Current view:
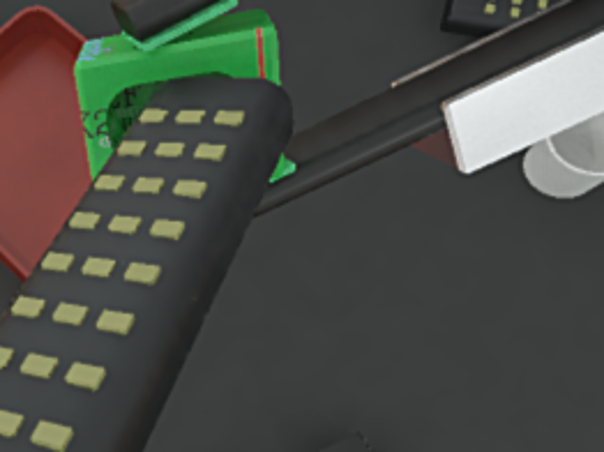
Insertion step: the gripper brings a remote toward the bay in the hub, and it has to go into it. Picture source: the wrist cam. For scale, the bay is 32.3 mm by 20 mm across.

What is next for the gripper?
Tilt the remote's back end 21° right and 15° to the near side, pivoting on its tip. Move the remote 10 mm left and 2 mm to the far side. Then guide it straight in.
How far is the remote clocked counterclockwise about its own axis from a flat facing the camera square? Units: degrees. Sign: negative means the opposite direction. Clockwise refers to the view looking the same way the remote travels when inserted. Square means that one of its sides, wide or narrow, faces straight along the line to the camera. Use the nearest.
+30
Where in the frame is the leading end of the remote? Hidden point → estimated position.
(220, 114)
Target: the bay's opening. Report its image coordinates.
(176, 120)
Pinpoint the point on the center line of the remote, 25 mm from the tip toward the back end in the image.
(182, 179)
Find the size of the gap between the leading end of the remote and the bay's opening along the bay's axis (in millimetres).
7 mm
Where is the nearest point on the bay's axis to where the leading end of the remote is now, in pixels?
(176, 128)
